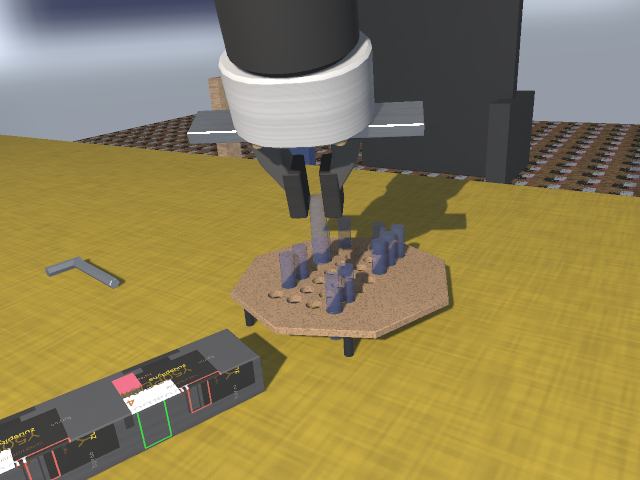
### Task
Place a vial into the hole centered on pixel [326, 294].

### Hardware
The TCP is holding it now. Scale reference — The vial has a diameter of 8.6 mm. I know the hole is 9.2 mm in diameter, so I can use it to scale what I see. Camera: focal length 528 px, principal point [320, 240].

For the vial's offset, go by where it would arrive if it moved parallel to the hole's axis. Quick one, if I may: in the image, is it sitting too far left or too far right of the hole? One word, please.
left
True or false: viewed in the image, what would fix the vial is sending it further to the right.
True
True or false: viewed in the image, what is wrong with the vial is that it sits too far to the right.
False
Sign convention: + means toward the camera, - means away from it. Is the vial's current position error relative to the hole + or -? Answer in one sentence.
The error is +.
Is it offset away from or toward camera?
Toward
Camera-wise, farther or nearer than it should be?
Nearer
